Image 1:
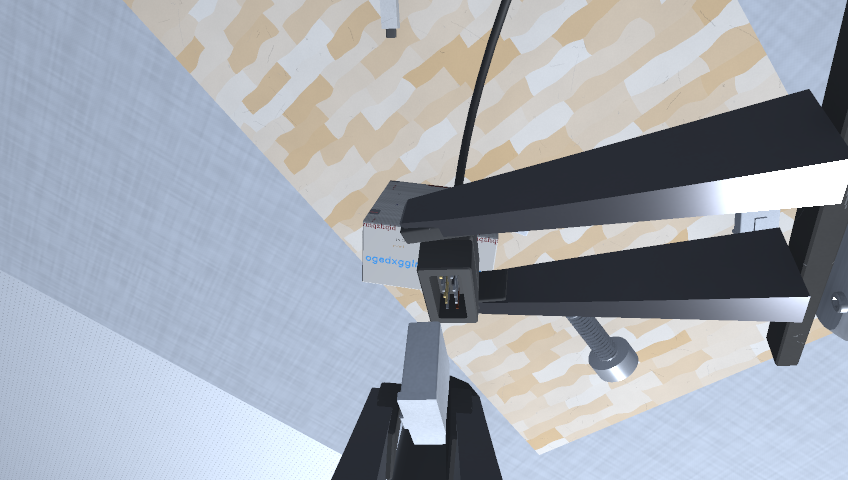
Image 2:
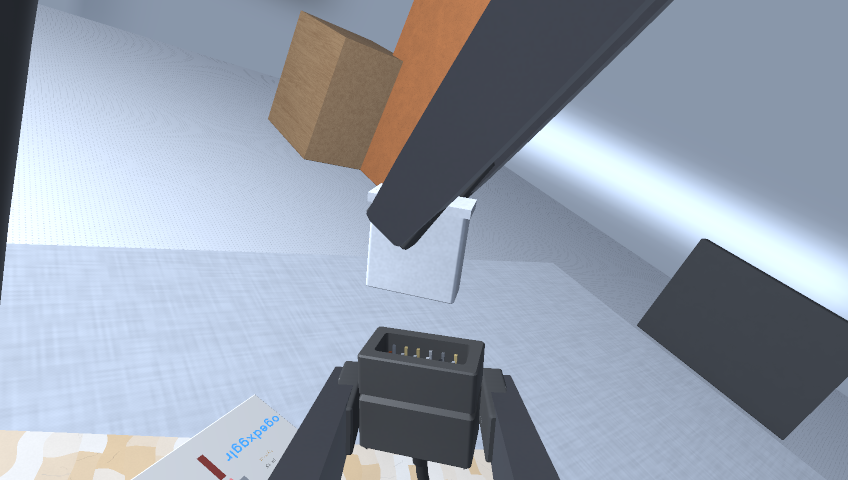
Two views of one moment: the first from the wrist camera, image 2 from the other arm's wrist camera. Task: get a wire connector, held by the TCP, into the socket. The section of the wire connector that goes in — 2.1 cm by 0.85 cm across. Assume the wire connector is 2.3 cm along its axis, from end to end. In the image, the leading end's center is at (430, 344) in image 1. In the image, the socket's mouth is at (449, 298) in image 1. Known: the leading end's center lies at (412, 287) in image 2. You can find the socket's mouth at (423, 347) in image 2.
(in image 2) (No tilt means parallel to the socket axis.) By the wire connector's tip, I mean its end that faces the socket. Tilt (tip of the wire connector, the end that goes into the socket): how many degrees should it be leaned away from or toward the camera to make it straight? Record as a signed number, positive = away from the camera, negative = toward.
-4°

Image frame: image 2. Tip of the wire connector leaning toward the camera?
No

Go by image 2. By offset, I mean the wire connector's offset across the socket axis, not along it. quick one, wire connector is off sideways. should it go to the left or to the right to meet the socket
to the right

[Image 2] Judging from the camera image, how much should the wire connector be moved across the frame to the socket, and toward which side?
3 mm toward the right

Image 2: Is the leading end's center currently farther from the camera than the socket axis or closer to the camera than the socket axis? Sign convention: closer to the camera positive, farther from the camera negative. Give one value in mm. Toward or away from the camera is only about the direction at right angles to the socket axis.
-6

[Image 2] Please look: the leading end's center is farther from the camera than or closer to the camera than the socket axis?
farther

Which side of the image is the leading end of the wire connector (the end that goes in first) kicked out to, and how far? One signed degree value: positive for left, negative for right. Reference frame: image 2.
5°

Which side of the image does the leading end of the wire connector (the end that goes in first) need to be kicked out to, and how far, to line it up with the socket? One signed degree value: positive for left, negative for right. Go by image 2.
-5°

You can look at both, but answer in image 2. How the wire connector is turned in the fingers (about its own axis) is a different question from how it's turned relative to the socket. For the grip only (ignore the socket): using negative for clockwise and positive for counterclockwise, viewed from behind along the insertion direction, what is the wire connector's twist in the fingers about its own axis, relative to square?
11°

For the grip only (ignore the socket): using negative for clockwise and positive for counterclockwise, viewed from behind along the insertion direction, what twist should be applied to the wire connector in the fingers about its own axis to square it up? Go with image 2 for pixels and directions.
-11°

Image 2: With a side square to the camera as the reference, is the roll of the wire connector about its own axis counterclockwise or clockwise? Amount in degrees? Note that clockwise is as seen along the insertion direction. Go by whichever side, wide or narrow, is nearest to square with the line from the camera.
12° clockwise
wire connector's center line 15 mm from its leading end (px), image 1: (426, 394)
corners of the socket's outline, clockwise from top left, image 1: (428, 276), (460, 275), (467, 318), (438, 318)
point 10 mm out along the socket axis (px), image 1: (447, 329)
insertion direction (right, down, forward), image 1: [0.09, -0.75, 0.66]
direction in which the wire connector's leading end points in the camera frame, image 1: [0.07, -0.68, 0.73]
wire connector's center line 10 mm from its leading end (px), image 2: (417, 248)
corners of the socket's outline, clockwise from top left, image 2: (385, 332), (471, 345), (465, 365), (373, 350)
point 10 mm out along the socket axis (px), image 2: (424, 308)
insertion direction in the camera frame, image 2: [-0.02, 0.95, 0.30]
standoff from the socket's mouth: 13 mm
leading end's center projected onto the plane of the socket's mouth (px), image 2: (412, 334)
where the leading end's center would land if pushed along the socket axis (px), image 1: (433, 306)

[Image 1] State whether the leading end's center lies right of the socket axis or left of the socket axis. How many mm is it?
4 mm left

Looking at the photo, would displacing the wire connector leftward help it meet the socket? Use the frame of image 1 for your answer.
No
